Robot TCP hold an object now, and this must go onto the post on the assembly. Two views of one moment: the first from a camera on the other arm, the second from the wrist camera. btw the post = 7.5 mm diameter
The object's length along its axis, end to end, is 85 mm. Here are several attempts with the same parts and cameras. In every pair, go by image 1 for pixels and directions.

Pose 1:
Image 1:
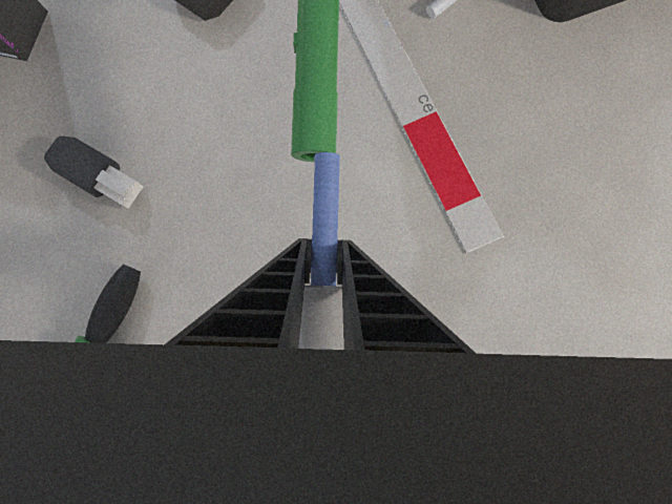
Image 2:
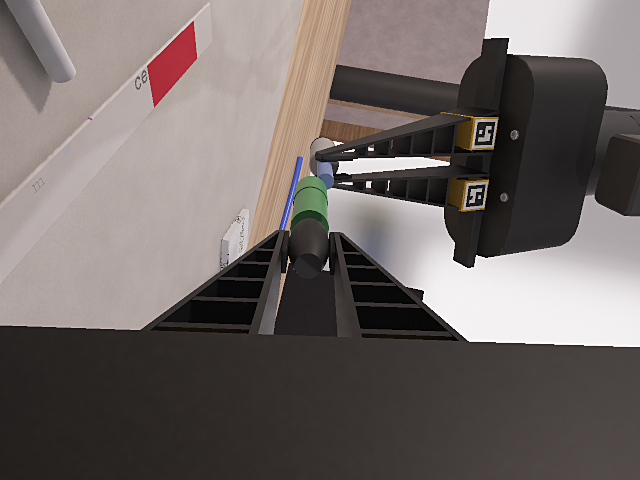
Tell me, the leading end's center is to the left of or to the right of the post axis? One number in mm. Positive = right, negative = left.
-4.2

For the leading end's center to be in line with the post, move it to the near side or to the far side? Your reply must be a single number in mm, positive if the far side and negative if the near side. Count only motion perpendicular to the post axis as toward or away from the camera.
-6.3
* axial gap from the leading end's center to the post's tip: 1.2 mm

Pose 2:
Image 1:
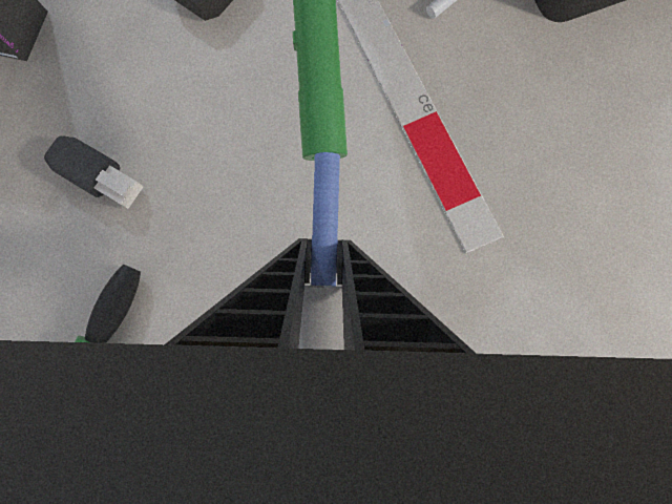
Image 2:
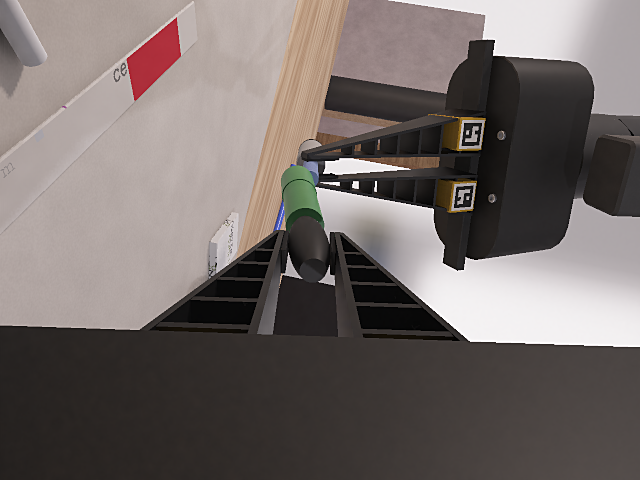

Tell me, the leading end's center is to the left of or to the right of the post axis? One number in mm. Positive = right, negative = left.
-0.7

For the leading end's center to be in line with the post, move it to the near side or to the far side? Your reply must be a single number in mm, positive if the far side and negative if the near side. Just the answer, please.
-5.6
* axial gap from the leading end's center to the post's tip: 1.0 mm

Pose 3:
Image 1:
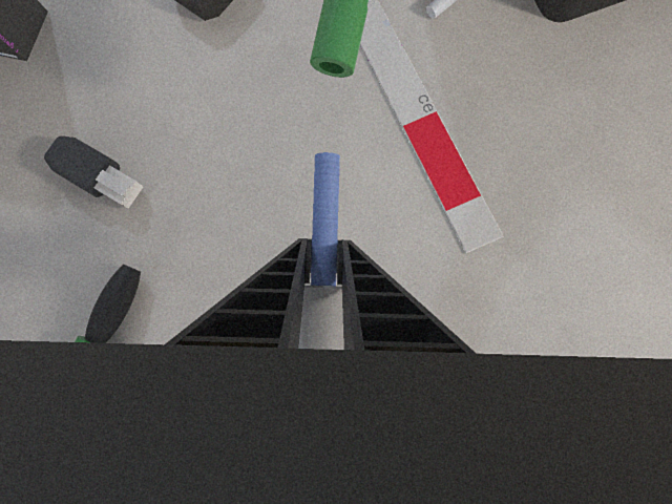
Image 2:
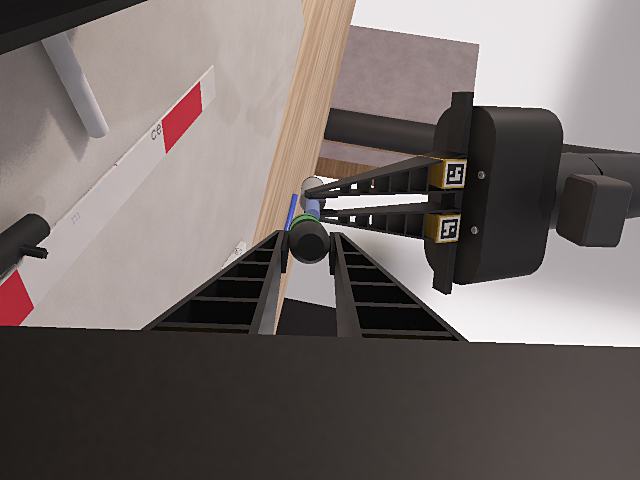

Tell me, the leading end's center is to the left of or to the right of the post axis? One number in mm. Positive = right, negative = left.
0.5

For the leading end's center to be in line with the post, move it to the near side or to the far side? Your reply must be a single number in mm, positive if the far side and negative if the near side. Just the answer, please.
-3.2
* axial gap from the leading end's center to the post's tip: 28.4 mm

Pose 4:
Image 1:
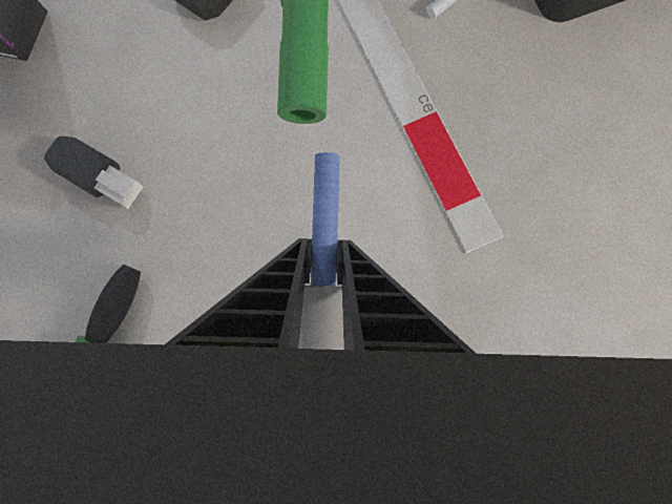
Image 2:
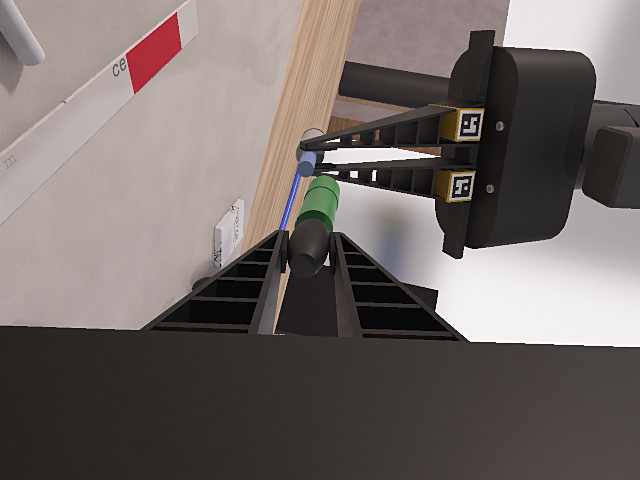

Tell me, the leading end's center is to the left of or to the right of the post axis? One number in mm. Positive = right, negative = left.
-7.7

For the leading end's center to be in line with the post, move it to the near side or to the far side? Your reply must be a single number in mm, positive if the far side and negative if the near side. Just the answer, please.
8.7
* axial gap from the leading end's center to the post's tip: 8.9 mm
